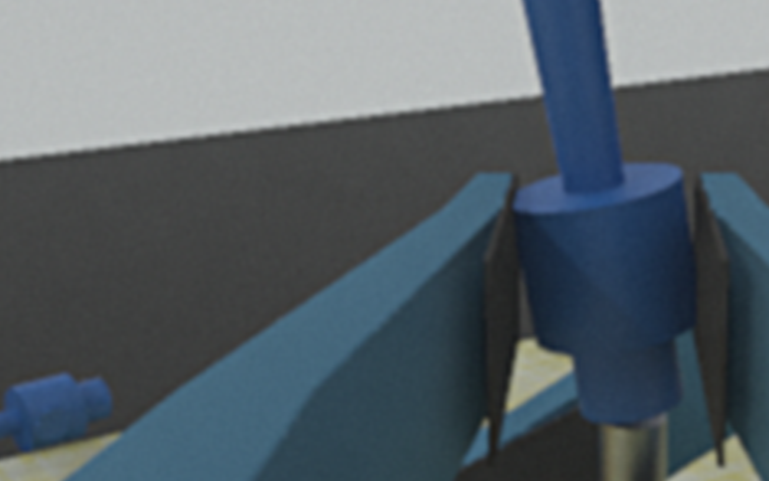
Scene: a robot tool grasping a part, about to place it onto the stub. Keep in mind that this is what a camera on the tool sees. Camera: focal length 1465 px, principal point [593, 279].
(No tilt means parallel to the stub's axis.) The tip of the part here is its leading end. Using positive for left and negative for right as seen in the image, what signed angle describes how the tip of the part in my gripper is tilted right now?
-10°
